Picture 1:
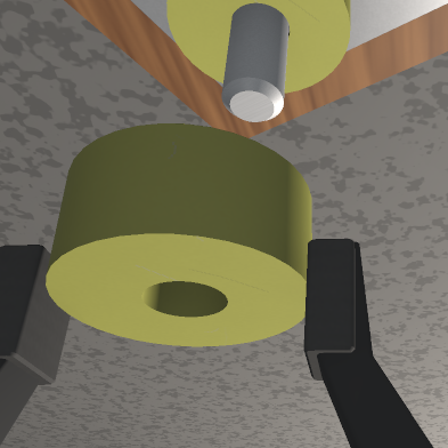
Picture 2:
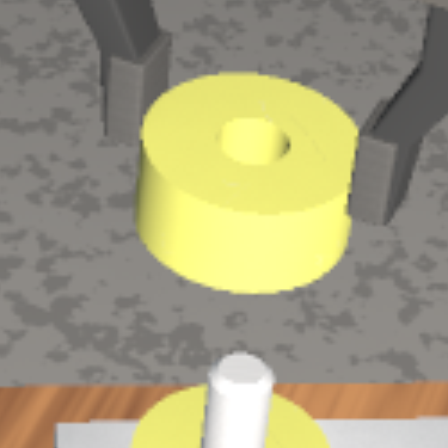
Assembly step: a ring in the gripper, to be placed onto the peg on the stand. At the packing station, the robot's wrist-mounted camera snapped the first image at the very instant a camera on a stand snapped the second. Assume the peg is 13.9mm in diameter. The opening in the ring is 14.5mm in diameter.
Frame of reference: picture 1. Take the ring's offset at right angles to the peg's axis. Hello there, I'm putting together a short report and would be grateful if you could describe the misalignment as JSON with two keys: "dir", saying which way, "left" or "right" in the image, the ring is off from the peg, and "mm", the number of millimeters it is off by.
{"dir": "left", "mm": 9.1}
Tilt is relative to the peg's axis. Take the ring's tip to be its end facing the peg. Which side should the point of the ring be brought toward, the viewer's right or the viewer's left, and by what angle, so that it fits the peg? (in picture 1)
The viewer's right, 2°
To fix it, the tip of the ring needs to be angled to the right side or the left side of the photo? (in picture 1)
It needs to be angled to the right side.
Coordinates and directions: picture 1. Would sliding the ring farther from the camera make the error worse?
No
